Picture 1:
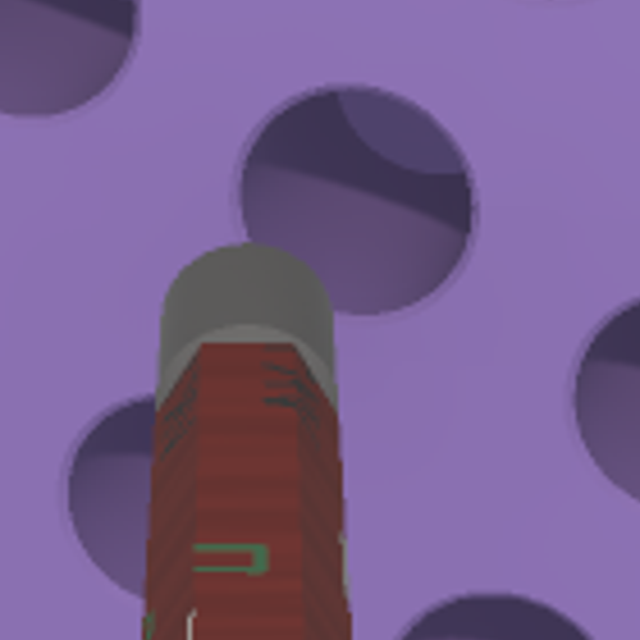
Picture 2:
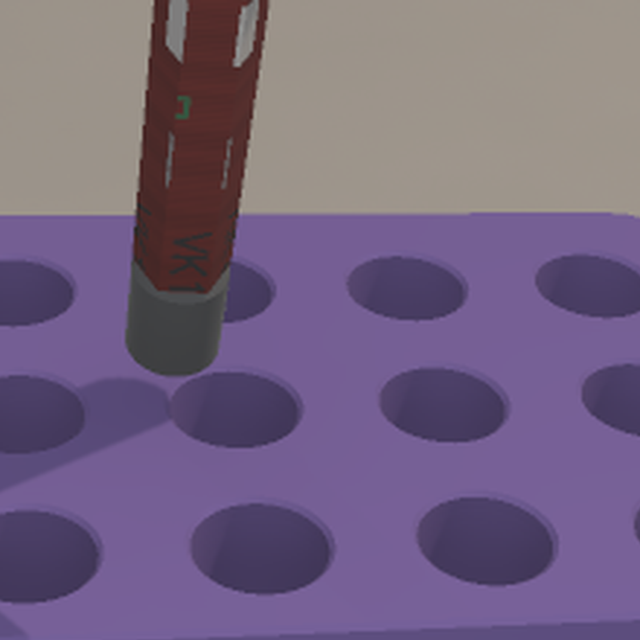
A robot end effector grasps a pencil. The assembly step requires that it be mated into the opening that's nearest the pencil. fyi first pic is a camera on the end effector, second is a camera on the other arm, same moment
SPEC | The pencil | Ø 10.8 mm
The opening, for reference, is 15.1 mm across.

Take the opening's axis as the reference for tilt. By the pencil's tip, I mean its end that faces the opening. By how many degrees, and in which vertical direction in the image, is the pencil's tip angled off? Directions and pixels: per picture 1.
5° up

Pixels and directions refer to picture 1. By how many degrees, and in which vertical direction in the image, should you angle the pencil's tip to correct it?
5° down

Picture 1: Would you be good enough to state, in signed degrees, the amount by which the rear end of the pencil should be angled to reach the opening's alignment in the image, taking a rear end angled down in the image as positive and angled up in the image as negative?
-5°

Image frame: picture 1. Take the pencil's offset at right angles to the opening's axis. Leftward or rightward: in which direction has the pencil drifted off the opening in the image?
Leftward

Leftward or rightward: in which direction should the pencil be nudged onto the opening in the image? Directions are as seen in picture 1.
Rightward

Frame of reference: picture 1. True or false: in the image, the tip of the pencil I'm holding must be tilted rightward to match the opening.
True

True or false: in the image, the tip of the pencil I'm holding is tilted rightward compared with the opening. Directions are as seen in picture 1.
False

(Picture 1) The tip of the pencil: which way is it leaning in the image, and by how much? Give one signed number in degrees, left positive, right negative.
13°

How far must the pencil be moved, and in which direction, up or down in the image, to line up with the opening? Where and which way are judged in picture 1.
5.4 mm up
